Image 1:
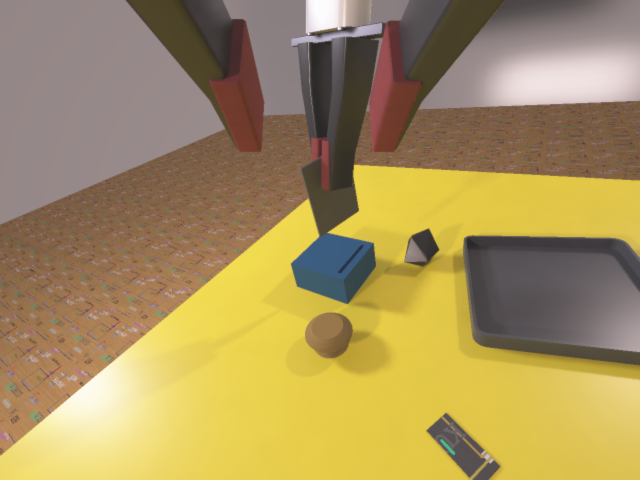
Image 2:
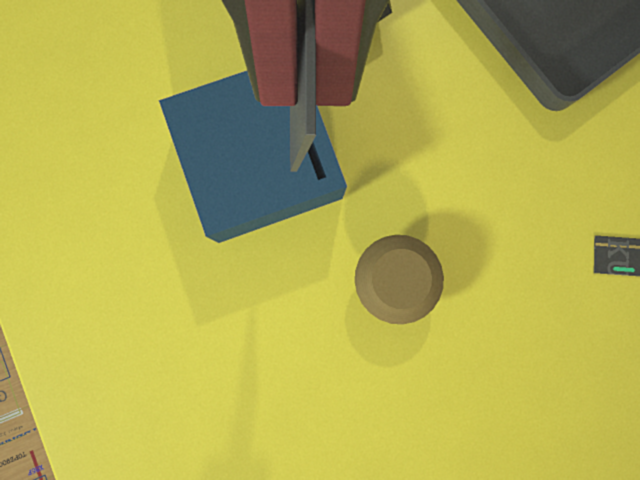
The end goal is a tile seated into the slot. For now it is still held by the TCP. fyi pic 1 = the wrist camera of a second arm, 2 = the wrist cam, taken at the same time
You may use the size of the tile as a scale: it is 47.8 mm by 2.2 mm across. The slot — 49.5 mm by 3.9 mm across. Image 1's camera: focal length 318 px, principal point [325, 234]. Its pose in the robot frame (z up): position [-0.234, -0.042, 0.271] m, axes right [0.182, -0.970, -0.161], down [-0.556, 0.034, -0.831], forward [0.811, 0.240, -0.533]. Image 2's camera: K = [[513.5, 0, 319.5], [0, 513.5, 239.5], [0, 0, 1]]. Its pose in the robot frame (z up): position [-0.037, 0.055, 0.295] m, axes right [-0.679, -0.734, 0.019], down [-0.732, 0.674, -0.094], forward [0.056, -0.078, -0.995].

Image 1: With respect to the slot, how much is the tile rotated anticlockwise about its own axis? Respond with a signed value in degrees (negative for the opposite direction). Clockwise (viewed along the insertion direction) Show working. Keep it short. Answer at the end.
Across its lower end, its midline runs from [319, 237] to [358, 210]
Matched to the slot, that would run from [326, 239] to [351, 208]
So it's rolled about 20° clockwise
Answer: -20

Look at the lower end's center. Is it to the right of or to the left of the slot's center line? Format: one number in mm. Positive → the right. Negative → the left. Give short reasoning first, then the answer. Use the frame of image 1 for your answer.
Lower end at [339, 223], slot at [351, 258]
Gap along the axis ≈ 42.8 mm
Pushed straight in, it lands at [345, 259]
Its miss has a component of 6.2 px to the left
Scale that way ≈ 1.0 px/mm
Offset = 6.2 / 1.0 = 6.2 mm
Answer: -6.2

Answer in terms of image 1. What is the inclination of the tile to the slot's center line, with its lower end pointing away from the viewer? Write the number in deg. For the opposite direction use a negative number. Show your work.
Lower end at [339, 223]
30 mm back along its center line: [333, 197]
If it were straight, that would be at [335, 194]
The difference has a component of 2.0 px toward the viewer
At about 0.5 px/mm, that's 2.0 / 0.5 = 4.0 mm
Its upper end leans asin(4.0 / 30) = 8° that way, so its lower end points away from the viewer
Answer: 8

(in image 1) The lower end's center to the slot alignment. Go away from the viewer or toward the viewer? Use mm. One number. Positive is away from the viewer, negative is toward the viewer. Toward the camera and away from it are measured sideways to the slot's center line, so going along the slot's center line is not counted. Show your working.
Image 1: lower end at [339, 223], slot at [351, 258]
Image 2: lower end at [293, 103], slot at [302, 126]
Let g be the gap along the axis, d the offset away from image 1's camera, and s the offset to the right in image 1
s ≈ -6.2 mm
In image 1 it looks 33.5 mm out along the axis: 0.8 g + 0.6 d + 0.01 s = 33.5
In image 2 it looks -3.0 mm across the axis (right is positive): -0.79 d + 0.61 s = -3.0
Solving: g = 42.7 mm, d = -1.0 mm
Answer: 1.0

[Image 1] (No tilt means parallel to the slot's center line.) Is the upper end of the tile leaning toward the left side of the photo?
Yes

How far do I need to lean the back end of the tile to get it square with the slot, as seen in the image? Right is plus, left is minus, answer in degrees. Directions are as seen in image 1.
3°
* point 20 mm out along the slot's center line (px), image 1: [349, 241]
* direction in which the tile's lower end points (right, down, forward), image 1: [0.20, 0.74, 0.64]
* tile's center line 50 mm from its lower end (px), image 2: [303, 55]
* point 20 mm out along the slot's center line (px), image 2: [302, 110]
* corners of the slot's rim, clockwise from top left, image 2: [279, 75], [287, 72], [326, 177], [318, 180]
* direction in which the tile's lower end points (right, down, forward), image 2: [-0.10, -0.02, 0.99]
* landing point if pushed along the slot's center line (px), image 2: [296, 138]

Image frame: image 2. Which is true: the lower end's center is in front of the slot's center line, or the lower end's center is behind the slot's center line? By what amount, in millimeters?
in front, 5.5 mm

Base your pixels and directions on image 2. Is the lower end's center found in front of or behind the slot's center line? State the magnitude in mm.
in front, 5.5 mm

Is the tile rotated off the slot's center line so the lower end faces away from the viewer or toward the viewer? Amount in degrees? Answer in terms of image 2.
away, 7 degrees

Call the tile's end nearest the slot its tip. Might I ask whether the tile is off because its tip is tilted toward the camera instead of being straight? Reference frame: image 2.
No
